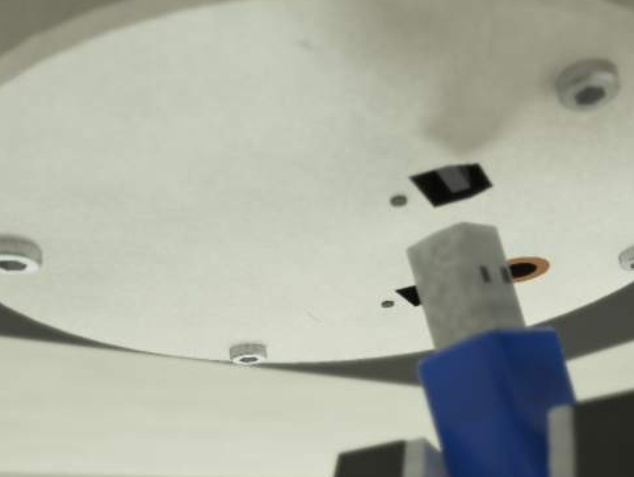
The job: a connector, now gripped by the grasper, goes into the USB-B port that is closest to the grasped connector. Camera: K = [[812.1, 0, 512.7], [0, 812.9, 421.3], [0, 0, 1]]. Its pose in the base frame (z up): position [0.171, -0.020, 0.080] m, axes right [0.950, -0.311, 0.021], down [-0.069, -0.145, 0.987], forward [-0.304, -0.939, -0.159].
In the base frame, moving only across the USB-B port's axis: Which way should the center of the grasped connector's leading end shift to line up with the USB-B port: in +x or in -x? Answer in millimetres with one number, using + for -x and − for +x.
+0.3

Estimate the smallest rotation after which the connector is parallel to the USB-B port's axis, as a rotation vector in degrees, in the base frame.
[-9, -5, 1]

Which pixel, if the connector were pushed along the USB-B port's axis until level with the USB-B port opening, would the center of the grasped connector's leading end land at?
[444, 170]

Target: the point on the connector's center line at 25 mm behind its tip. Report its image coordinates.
[521, 462]

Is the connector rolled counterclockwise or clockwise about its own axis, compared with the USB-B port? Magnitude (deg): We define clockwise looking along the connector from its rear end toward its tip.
counterclockwise, 24 degrees

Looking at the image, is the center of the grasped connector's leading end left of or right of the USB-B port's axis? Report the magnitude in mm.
left, 0.8 mm

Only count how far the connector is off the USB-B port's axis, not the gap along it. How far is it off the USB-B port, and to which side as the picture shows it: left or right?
0.8 mm to the left

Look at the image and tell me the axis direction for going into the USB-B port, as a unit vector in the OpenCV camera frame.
[-0.16, -0.97, 0.19]

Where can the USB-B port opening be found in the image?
[453, 184]

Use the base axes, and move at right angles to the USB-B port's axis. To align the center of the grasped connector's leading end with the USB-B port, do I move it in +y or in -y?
-y

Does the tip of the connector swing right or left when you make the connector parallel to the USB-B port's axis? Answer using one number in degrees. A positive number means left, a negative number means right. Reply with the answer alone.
-7

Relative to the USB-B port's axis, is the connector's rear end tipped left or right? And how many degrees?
right, 7 degrees

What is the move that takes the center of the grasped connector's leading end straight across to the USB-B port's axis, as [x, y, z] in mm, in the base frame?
[-0.3, -3.5, 0.0]

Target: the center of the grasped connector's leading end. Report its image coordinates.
[454, 236]

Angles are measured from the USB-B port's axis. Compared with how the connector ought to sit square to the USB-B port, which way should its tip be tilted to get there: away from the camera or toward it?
Away from the camera

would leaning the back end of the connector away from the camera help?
no

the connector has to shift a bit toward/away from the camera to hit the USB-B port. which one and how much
away, 3.4 mm

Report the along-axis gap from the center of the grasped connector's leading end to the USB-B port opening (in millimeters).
7.8 mm
